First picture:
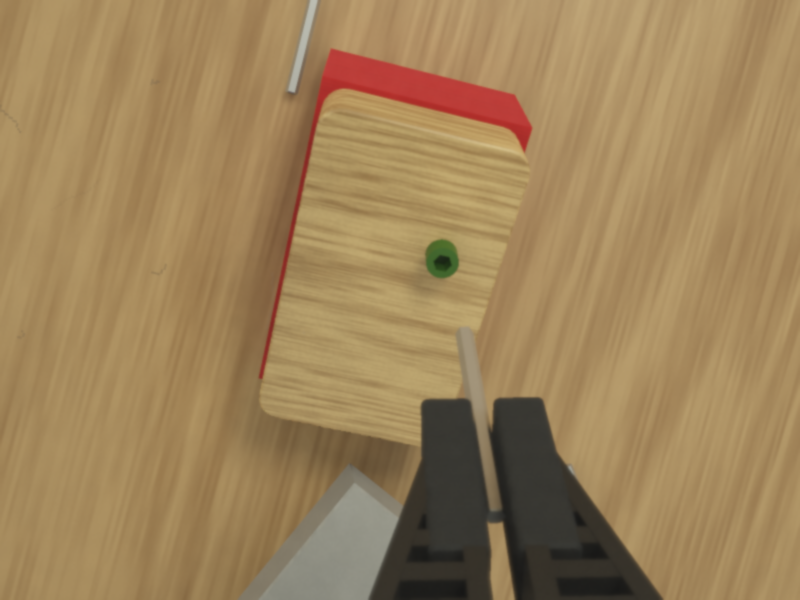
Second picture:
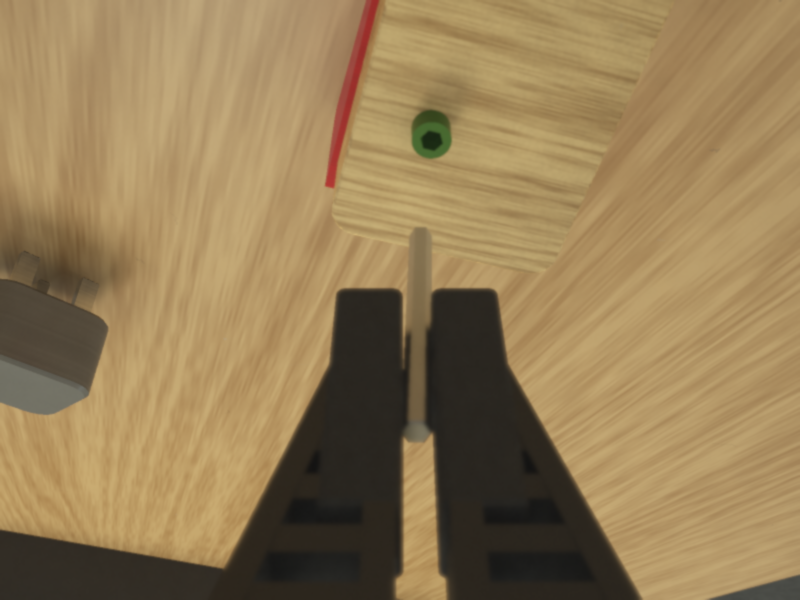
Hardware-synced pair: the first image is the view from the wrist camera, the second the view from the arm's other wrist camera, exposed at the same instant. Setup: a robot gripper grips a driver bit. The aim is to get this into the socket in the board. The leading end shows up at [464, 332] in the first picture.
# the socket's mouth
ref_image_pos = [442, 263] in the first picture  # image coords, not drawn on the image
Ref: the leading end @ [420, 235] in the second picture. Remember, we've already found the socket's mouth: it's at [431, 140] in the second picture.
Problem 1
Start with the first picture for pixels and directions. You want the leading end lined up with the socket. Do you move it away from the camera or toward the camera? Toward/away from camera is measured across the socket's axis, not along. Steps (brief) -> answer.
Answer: The first picture: leading end at [464, 332], socket at [442, 263]
The second picture: leading end at [420, 235], socket at [431, 140]
Let g be the gap along the axis, d the offset away from the first picture's camera, and s the offset to the right in the first picture
s ≈ 2.3 mm
In the first picture it looks 13.5 mm out along the axis: 0.41 g + 0.91 d - 0.01 s = 13.5
In the second picture it looks 14.0 mm out along the axis: 0.46 g - 0.89 d + 0.07 s = 14.0
Solving: g = 31.4 mm, d = 0.7 mm
=> toward
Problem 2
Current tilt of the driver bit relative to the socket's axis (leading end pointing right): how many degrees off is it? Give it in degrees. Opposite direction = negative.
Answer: 0
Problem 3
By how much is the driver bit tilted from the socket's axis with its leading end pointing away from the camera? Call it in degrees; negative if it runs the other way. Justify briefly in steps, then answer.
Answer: If it were straight, the driver bit would be seen about 29° from end-on
It's seen about 35° from end-on
Its back end leans 35 - 29 = 6° away from the camera, so its leading end points toward the camera
=> -6
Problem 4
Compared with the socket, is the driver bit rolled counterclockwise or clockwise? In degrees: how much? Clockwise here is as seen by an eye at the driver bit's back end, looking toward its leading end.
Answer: 15 deg counterclockwise
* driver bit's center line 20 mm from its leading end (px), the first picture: [475, 399]
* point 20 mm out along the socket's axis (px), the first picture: [447, 303]
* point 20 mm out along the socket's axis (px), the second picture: [434, 198]
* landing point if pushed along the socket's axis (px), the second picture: [418, 138]
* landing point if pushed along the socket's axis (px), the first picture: [453, 264]
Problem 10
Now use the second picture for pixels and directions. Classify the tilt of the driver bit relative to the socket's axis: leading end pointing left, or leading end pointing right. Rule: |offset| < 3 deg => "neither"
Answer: neither
